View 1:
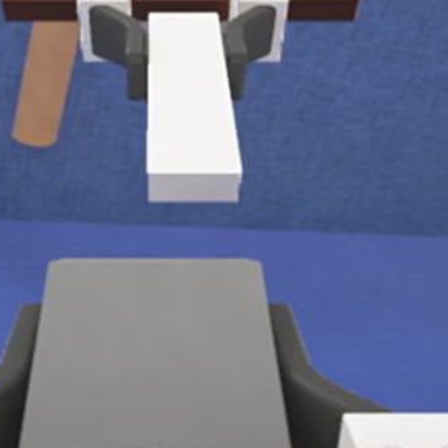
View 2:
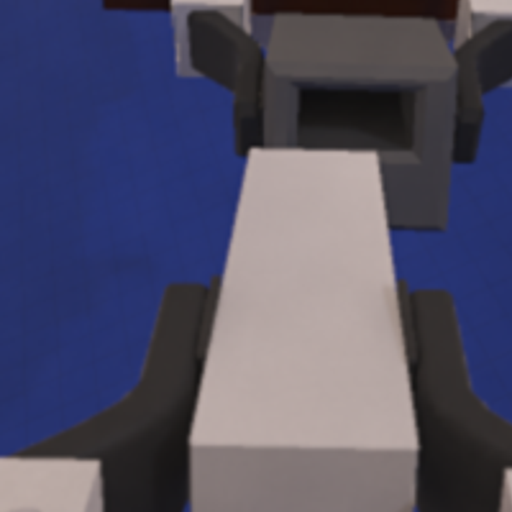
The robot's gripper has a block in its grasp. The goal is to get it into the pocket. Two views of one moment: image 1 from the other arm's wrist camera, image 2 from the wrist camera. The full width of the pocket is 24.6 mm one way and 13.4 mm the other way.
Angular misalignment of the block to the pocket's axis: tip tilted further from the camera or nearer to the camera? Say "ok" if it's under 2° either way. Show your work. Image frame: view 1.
Tip at (193, 187)
50 mm back along its center line: (185, 65)
If it were straight, that would be at (185, 64)
The difference has a component of 1.1 px further from the camera
At about 2.6 px/mm, that's 1.1 / 2.6 = 0.4 mm
Its back end leans asin(0.4 / 50) = 0° that way
Answer: ok
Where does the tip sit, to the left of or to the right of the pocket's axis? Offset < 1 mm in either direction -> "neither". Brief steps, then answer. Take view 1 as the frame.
Tip at (193, 187), pocket at (158, 285)
Gap along the axis ≈ 27.0 mm
Pushed straight in, it lands at (200, 286)
Its miss has a component of 41.5 px to the right
Scale that way ≈ 4.79 px/mm
Offset = 41.5 / 4.79 = 8.7 mm
Answer: right
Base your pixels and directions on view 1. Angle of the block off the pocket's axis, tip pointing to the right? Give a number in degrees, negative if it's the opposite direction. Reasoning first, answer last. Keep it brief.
Tip at (193, 187)
50 mm back along its center line: (185, 65)
If it were straight, that would be at (185, 64)
The difference has a component of 0.1 px to the left
At about 3.23 px/mm, that's 0.1 / 3.23 = 0.0 mm
Its back end leans asin(0.0 / 50) = 0° that way
Answer: 0
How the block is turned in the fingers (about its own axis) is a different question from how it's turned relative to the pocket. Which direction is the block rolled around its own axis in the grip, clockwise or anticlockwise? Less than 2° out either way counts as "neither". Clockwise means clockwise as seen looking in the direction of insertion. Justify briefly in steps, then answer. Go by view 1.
Across its tip, its midline runs from (148, 187) to (239, 187)
Square in the fingers, that would run from (148, 187) to (239, 187)
So it's rolled about 0°
Answer: neither
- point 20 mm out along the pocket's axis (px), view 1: (158, 209)
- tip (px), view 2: (312, 178)
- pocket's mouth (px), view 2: (356, 123)
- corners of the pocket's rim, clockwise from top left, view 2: (298, 91), (416, 94), (413, 155), (296, 151)
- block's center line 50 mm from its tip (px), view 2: (307, 355)
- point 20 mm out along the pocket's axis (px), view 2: (359, 162)
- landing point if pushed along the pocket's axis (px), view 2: (314, 123)
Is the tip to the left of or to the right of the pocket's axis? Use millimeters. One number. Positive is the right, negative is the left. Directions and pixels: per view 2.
-8.7
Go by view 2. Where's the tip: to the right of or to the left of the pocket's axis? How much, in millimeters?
left, 8.7 mm
